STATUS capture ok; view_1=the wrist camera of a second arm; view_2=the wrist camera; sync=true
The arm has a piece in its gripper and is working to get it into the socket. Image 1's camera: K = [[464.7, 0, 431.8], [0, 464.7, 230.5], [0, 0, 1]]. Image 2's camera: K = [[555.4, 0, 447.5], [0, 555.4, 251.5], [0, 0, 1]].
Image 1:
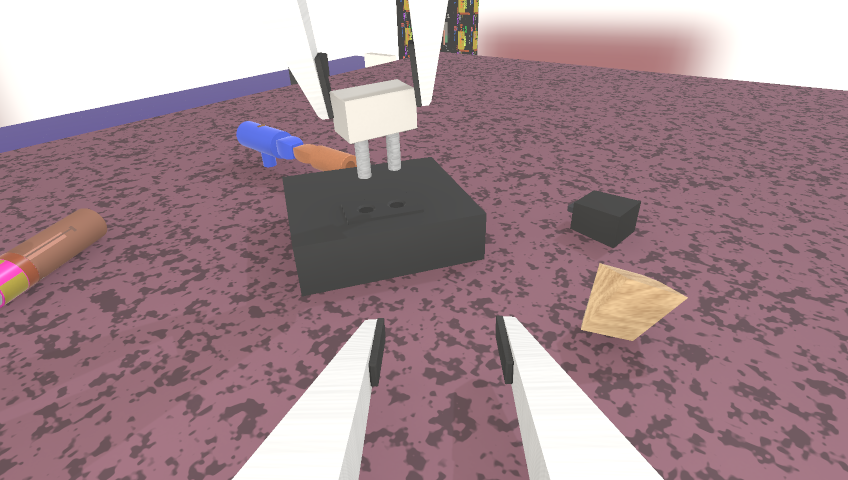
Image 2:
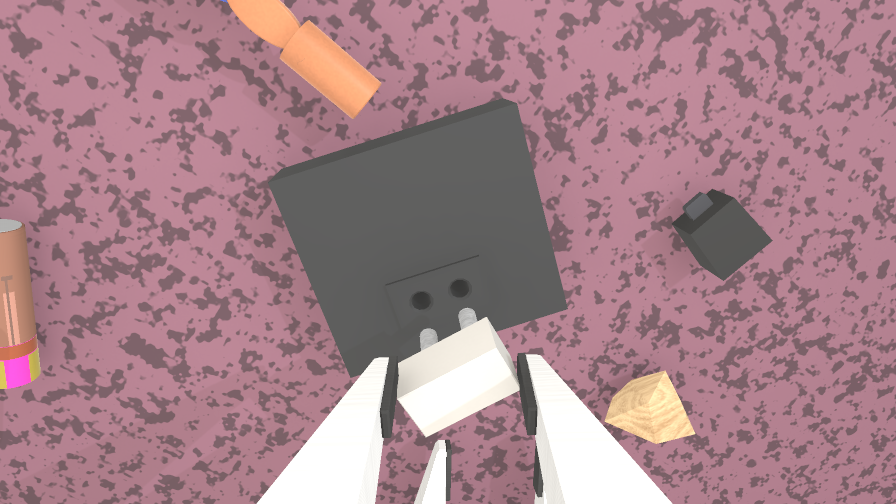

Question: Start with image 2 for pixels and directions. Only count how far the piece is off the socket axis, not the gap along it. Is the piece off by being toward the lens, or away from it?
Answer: Away from the lens, 2 mm.

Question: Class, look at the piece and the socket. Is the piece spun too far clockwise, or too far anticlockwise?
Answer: anticlockwise

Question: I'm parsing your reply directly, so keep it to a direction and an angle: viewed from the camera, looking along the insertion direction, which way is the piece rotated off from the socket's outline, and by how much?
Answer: counterclockwise 12°

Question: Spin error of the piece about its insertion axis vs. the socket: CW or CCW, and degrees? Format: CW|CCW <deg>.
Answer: CCW 12

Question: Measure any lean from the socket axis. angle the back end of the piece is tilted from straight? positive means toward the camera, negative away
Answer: -4°

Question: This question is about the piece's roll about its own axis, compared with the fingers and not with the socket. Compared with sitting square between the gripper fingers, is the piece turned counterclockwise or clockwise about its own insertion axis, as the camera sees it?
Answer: Counterclockwise

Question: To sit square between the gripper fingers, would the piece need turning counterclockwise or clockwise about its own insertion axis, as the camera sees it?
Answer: Clockwise
